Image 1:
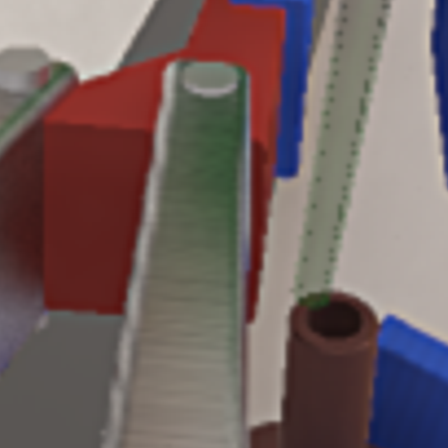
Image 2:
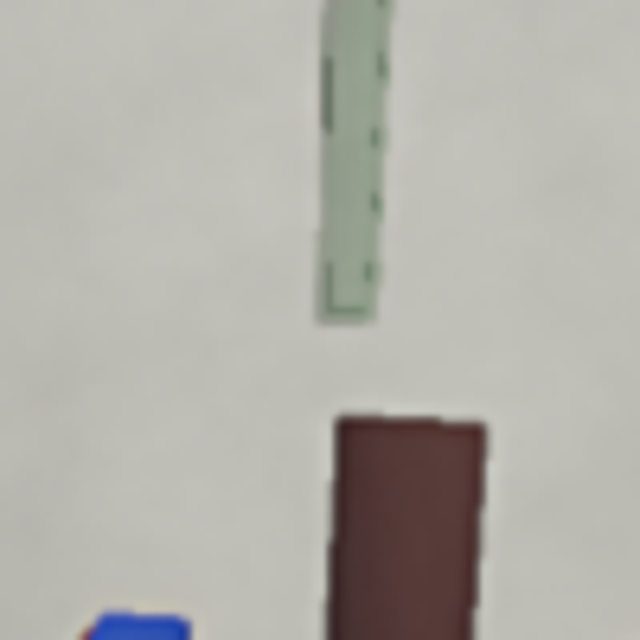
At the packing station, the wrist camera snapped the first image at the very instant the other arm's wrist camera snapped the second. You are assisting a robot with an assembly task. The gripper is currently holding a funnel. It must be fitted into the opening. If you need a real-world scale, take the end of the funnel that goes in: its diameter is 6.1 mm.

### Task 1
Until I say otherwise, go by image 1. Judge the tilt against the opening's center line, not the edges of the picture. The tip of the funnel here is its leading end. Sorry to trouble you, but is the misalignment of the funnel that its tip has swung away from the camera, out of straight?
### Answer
Yes

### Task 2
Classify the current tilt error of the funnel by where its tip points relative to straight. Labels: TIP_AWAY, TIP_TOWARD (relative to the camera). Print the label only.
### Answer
TIP_AWAY

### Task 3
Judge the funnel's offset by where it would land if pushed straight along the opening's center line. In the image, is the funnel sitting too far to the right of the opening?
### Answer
No

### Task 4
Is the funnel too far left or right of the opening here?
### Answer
left

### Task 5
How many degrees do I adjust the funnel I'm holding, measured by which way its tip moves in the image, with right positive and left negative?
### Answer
5°

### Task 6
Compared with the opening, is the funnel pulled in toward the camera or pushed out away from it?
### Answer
Pulled in

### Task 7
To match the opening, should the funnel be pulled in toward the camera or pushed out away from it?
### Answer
Pushed out

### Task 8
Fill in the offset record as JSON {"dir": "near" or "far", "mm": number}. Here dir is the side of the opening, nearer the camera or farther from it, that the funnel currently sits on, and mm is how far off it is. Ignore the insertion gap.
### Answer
{"dir": "near", "mm": 4.8}
